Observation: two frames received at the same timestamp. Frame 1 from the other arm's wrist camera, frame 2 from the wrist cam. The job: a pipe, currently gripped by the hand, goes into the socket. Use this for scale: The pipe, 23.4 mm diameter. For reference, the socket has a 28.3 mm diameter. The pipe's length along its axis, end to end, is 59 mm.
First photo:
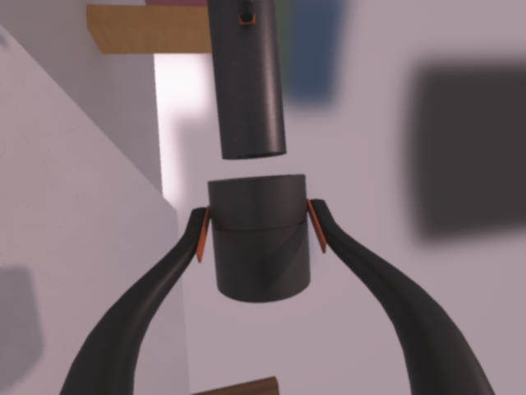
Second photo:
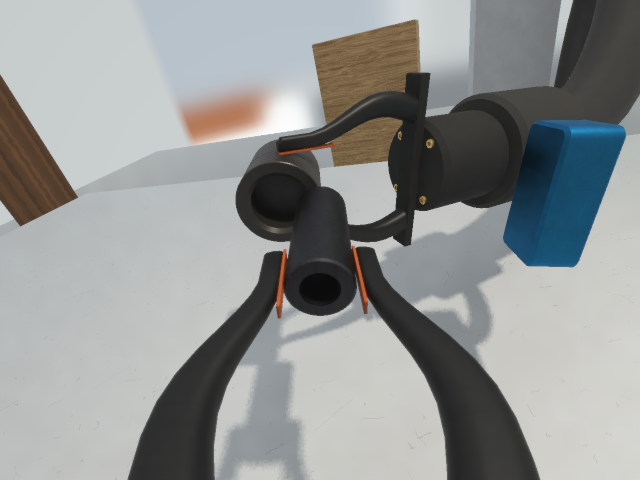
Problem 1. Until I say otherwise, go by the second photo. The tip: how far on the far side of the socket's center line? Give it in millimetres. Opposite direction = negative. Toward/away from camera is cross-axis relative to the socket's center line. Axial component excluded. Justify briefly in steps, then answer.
The second photo: tip at (320, 209), socket at (279, 204)
The first photo: tip at (254, 156), socket at (256, 177)
Let g be the gap along the axis, d the offset away from the second photo's camera, and s the offset to the right in the second photo
s ≈ 20.2 mm
In the second photo it looks -1.8 mm out along the axis: 0.4 g + 0.9 d - 0.14 s = -1.8
In the first photo it looks 7.7 mm out along the axis: 1.0 g - 0.03 s = 7.7
Solving: g = 8.3 mm, d = -2.5 mm
So: -2.5
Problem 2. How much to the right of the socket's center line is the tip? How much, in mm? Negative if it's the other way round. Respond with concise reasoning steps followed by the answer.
Tip at (320, 209), socket at (279, 204)
Gap along the axis ≈ 8.2 mm
Pushed straight in, it lands at (320, 202)
Its miss has a component of 41.1 px right
Scale that way ≈ 2.04 px/mm
Offset = 41.1 / 2.04 = 20.1 mm
So: 20.1
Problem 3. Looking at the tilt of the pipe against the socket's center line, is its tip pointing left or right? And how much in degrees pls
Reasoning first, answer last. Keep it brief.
Tip at (320, 209)
50 mm back along its center line: (320, 272)
If it were straight, that would be at (325, 270)
The difference has a component of 5.1 px left
At about 2.95 px/mm, that's 5.1 / 2.95 = 1.7 mm
Its back end leans asin(1.7 / 50) = 2° that way, so its tip points right
So: 2 degrees right
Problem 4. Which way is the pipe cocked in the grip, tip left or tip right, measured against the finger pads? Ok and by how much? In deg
2 degrees right
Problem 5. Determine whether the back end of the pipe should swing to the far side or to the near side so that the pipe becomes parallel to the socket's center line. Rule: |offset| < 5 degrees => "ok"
ok
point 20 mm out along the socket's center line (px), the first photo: (253, 131)
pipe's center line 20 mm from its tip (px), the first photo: (249, 99)
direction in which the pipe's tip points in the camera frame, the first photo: [0.09, 0.99, 0.08]
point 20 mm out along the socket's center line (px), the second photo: (275, 222)
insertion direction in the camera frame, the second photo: [-0.02, -0.50, 0.86]
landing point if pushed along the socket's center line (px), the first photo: (256, 179)
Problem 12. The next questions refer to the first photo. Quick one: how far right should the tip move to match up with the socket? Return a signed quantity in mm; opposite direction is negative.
0.1
